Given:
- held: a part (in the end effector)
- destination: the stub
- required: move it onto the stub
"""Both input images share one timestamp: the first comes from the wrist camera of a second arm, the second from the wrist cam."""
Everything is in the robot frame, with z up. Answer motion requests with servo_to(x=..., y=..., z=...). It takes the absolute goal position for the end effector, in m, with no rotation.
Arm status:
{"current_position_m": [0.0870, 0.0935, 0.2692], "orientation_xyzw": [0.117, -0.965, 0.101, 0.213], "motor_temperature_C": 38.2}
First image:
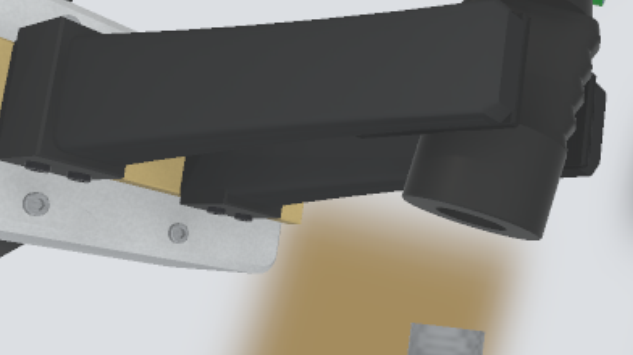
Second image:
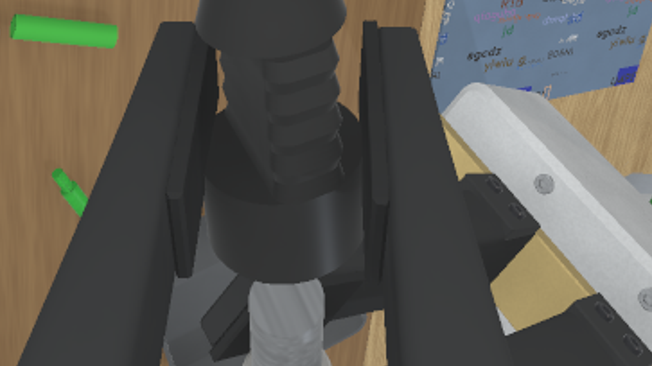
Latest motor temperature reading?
38.2 C
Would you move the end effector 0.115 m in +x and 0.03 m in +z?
servo_to(x=0.2020, y=0.0935, z=0.2992)
